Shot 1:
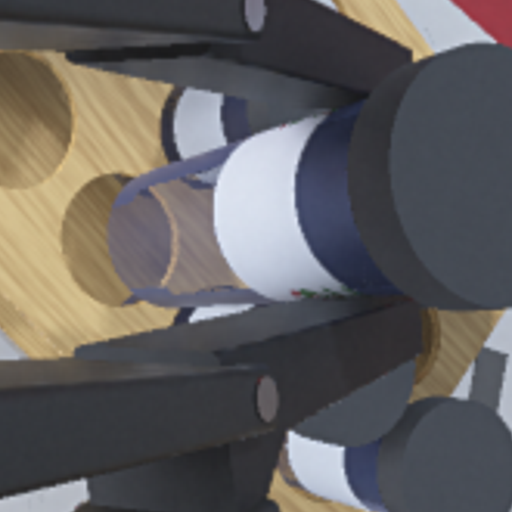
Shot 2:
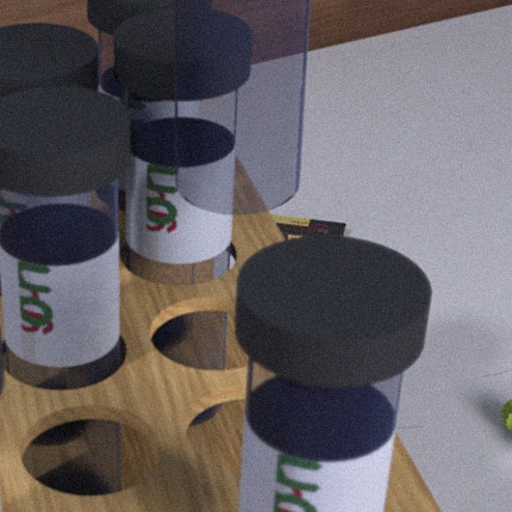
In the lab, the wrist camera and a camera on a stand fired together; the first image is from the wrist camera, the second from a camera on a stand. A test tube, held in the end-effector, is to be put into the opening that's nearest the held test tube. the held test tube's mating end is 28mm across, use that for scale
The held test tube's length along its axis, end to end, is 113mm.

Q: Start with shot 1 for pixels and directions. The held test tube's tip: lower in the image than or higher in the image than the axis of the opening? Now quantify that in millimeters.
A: Lower, 0.1 mm

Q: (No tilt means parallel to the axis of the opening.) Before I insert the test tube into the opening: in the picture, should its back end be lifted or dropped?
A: Dropped

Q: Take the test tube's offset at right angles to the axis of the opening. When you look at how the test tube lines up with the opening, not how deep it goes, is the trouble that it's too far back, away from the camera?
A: No

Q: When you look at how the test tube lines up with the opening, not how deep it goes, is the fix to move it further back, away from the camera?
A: Yes
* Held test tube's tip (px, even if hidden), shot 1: (167, 238)
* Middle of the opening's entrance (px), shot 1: (120, 240)
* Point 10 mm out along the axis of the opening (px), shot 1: (134, 239)
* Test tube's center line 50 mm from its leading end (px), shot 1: (272, 218)
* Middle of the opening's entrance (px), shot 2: (213, 332)
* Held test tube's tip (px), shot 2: (237, 185)
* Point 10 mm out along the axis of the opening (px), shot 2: (214, 299)
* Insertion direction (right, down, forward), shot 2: [0.05, 0.80, 0.60]
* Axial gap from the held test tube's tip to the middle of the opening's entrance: 42.9 mm
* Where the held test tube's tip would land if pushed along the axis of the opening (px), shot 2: (229, 337)
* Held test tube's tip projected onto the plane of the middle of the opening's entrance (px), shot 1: (103, 241)

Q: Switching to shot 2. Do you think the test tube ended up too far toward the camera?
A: Yes

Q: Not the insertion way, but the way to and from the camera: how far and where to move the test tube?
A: 1.9 mm farther from the camera
